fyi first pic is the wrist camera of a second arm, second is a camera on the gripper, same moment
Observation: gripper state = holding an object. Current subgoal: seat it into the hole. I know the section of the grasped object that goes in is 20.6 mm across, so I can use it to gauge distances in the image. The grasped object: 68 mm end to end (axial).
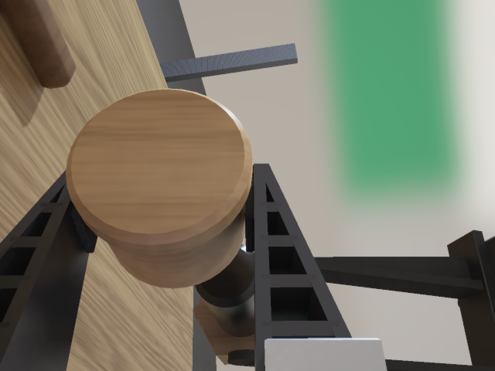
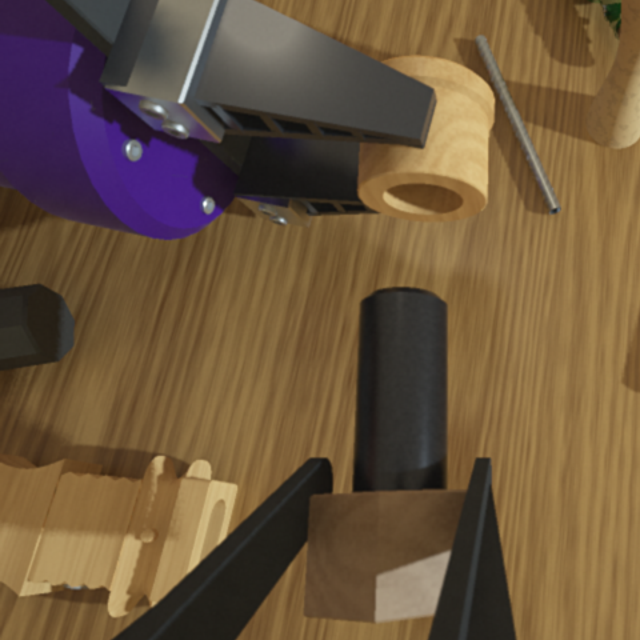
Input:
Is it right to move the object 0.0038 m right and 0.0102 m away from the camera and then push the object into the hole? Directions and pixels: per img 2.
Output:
No. Tilt the object's tail end 5° away from the camera, pivoting on its tip. Then make that move, and push it straight in.

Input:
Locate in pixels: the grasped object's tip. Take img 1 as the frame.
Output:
(226, 271)

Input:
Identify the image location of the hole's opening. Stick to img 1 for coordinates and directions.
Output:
(178, 223)

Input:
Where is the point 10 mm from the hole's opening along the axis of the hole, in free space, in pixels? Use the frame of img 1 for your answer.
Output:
(183, 239)

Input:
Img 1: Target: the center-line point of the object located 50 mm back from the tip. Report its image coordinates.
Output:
(243, 312)

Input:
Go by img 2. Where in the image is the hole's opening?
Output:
(423, 199)

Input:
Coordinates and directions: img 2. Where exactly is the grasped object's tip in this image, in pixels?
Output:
(404, 298)

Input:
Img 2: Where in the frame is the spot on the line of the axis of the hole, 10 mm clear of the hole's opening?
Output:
(422, 235)

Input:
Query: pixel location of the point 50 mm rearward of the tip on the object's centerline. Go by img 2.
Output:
(399, 516)

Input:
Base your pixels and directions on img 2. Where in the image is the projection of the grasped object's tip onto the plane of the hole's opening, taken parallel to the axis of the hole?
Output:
(409, 182)

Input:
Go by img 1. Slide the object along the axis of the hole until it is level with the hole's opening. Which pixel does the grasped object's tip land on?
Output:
(221, 229)

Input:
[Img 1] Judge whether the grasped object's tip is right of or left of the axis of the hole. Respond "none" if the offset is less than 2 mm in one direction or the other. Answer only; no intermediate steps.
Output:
Right

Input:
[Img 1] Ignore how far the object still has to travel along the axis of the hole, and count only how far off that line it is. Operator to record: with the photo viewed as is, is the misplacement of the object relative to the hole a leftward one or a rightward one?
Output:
Rightward
